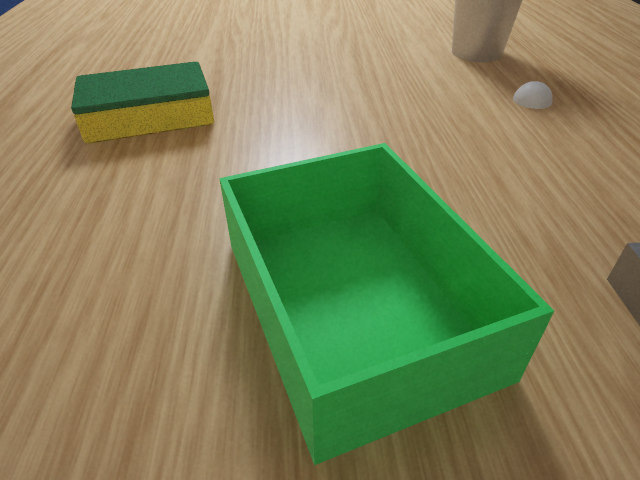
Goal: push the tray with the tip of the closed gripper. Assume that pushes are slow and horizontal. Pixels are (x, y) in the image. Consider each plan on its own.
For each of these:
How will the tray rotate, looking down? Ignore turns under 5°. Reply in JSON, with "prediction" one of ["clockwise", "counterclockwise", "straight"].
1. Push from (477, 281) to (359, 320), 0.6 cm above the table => {"prediction": "clockwise"}
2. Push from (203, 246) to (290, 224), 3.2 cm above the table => {"prediction": "clockwise"}
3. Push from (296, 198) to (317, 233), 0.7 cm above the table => {"prediction": "straight"}
